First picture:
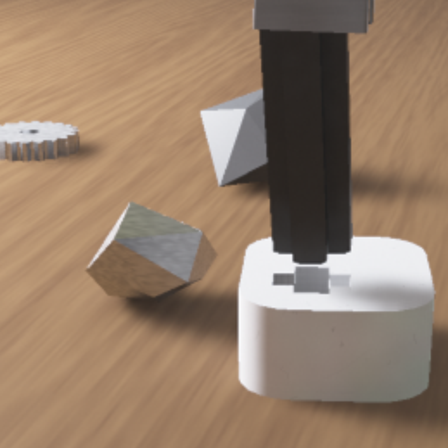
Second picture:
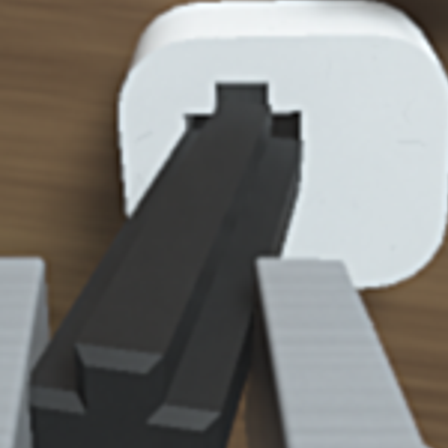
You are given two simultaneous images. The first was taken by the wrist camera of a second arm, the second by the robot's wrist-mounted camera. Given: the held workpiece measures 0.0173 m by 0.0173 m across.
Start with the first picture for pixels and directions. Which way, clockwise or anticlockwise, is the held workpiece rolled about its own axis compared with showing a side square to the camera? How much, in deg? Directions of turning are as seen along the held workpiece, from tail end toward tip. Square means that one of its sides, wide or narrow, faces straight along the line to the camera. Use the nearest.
6° clockwise

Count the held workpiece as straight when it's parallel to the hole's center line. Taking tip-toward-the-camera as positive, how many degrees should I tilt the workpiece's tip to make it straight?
9 degrees

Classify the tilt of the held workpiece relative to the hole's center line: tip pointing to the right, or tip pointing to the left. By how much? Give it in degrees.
3° right

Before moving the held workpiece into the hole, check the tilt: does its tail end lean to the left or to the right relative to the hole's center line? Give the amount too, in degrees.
3° left

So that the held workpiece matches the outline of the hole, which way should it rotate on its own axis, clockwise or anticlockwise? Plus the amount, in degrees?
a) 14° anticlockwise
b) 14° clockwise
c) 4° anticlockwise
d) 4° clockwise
c

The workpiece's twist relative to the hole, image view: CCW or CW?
CW

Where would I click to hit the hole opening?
[311, 279]

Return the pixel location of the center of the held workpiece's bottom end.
[313, 248]

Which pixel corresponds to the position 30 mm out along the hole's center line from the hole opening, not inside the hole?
[314, 148]

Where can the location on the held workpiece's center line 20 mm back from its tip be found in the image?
[309, 165]

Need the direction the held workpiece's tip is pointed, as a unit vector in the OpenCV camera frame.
[0.07, 0.84, 0.54]

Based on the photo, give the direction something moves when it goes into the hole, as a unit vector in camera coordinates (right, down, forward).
[0.01, 0.91, 0.41]

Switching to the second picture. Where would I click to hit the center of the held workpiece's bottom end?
[244, 156]

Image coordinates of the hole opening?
[243, 136]

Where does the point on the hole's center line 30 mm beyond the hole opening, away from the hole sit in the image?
[244, 224]

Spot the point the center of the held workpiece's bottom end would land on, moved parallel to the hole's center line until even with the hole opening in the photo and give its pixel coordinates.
[244, 137]

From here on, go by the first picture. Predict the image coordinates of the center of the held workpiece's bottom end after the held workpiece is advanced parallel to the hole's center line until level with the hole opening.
[312, 279]
